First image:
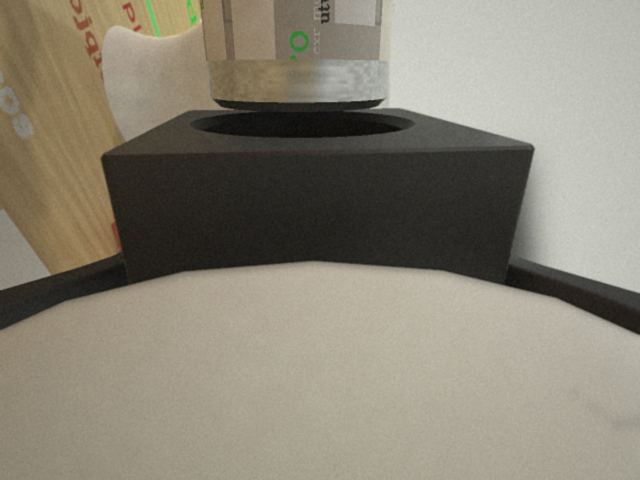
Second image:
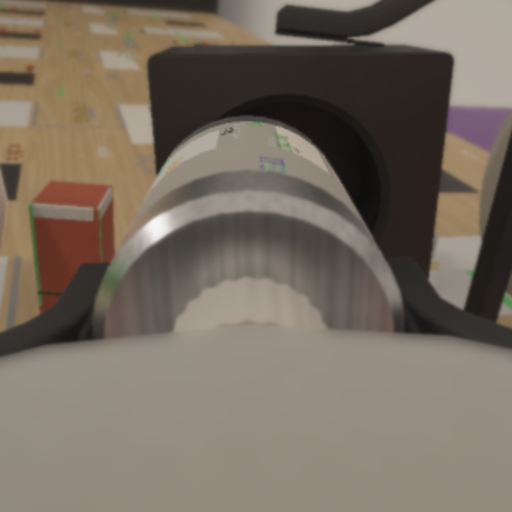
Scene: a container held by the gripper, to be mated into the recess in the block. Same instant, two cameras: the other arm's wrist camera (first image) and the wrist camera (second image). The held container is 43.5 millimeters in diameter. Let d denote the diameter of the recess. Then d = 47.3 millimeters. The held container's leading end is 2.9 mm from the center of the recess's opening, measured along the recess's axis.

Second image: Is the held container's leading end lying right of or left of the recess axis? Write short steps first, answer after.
Leading end at [247, 209], recess at [285, 204]
Gap along the axis ≈ 2.9 mm
Pushed straight in, it lands at [247, 205]
Its miss has a component of 37.7 px left
Scale that way ≈ 4.15 px/mm
Offset = 37.7 / 4.15 = 9.1 mm
So: Left
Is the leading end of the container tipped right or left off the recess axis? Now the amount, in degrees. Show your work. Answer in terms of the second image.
Leading end at [247, 209]
50 mm back along its center line: [249, 301]
If it were straight, that would be at [249, 301]
The difference has a component of 0.0 px right
At about 6.26 px/mm, that's 0.0 / 6.26 = 0.0 mm
Its back end leans asin(0.0 / 50) = 0° that way
So: 0°
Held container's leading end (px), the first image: [299, 104]
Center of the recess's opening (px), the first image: [303, 120]
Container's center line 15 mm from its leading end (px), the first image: [298, 37]
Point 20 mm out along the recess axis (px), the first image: [302, 23]
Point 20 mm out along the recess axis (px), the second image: [291, 232]
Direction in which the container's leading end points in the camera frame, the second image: [-0.04, -0.41, 0.91]
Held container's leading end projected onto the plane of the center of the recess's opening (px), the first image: [300, 116]
